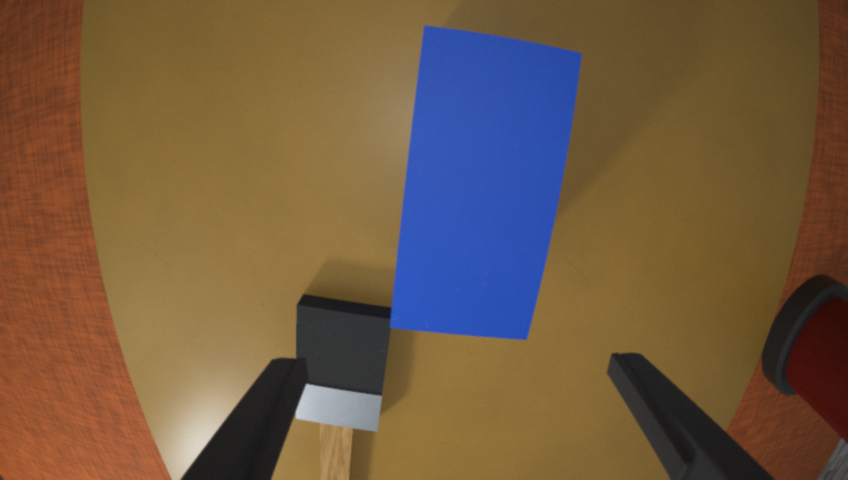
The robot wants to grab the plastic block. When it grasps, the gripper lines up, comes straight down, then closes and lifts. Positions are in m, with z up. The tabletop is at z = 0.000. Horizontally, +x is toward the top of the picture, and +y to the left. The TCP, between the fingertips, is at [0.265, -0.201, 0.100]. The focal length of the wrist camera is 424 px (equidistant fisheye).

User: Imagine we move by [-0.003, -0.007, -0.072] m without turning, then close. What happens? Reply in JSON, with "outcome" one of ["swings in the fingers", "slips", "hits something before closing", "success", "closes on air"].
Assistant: {"outcome": "success"}
